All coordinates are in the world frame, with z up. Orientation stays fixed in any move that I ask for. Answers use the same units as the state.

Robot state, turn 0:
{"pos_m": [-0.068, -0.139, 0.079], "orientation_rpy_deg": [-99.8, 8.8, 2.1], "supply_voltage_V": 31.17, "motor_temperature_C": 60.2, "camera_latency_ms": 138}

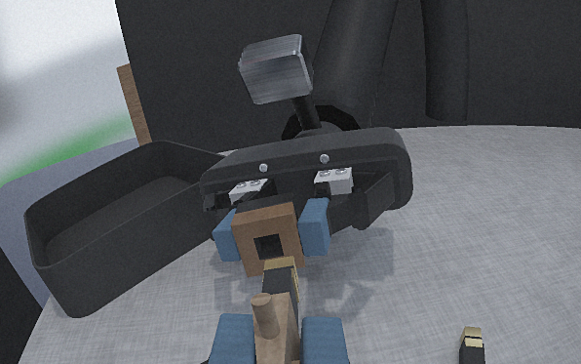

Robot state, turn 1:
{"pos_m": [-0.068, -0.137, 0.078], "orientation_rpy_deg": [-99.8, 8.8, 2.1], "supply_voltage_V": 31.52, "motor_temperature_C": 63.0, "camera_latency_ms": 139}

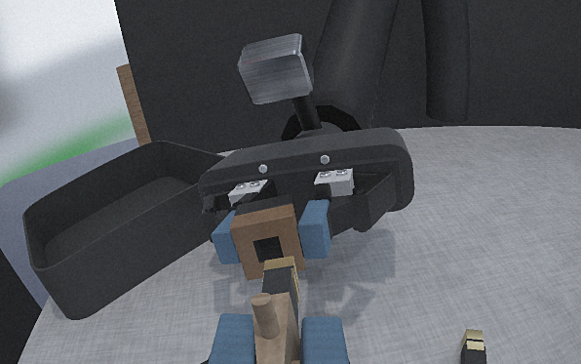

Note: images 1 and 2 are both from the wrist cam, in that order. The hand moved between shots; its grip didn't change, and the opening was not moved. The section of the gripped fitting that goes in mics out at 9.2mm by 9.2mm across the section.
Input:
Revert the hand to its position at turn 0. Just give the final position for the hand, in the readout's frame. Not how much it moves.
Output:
[-0.068, -0.139, 0.079]
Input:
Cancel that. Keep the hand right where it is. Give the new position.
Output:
[-0.068, -0.137, 0.078]
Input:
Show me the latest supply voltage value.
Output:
31.52 V
